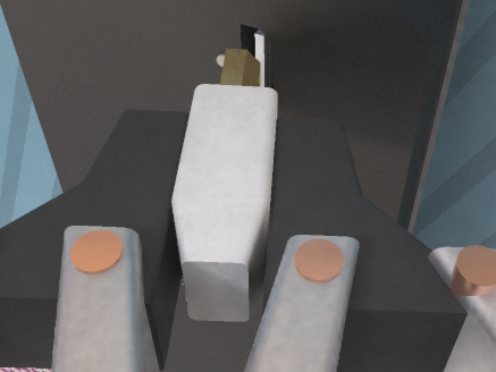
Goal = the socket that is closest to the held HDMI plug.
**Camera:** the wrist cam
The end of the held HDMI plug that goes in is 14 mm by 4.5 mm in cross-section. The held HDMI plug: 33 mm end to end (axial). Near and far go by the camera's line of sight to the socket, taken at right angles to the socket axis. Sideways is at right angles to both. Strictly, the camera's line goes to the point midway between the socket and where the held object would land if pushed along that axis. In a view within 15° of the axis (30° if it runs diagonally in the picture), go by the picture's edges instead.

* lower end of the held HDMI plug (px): (244, 88)
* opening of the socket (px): (257, 69)
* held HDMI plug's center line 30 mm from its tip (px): (220, 272)
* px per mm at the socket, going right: 7.1
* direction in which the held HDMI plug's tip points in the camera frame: [0.00, -0.70, 0.71]
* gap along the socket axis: 3 mm
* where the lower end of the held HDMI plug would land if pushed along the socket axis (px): (254, 73)

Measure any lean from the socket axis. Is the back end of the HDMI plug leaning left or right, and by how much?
Right, 18°

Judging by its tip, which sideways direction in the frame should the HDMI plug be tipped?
Right

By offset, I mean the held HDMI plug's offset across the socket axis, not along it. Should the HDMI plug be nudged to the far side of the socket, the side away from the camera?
No

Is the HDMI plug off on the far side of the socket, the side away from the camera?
Yes
